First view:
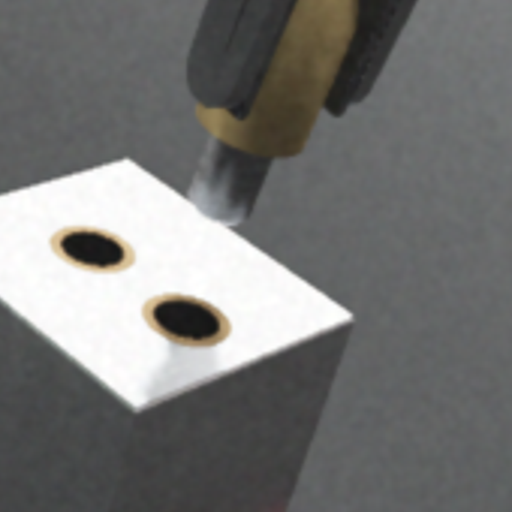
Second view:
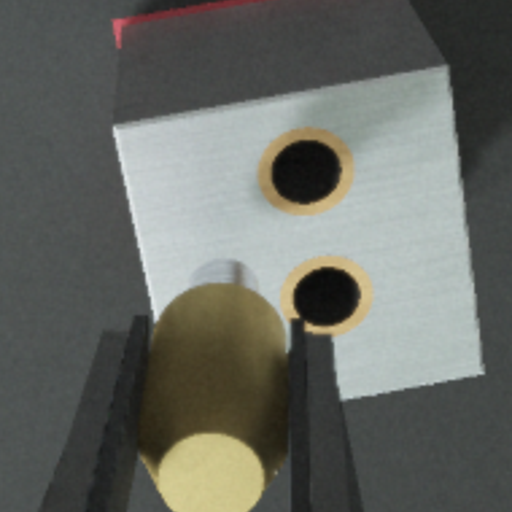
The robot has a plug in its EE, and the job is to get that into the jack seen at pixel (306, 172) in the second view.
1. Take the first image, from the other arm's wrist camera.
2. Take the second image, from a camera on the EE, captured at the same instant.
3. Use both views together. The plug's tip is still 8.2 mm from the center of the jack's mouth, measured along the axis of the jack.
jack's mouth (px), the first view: [186, 319]
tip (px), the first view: [215, 212]
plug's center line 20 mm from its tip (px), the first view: [266, 87]
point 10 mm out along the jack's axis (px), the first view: [203, 257]
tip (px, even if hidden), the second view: [223, 285]
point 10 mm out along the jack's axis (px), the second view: [315, 207]
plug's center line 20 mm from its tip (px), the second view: [218, 371]
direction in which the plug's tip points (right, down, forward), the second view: [0.00, -0.27, 0.96]
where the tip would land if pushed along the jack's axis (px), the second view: [220, 253]
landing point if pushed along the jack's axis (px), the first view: [202, 260]

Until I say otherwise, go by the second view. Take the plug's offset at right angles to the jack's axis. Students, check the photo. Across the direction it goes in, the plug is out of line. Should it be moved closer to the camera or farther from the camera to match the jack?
Closer

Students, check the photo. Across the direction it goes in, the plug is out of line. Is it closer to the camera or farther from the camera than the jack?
Farther

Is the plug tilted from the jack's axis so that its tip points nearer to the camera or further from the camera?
further

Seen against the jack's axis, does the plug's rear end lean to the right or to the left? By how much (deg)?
4° left

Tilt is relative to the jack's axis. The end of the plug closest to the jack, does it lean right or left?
It leans right.
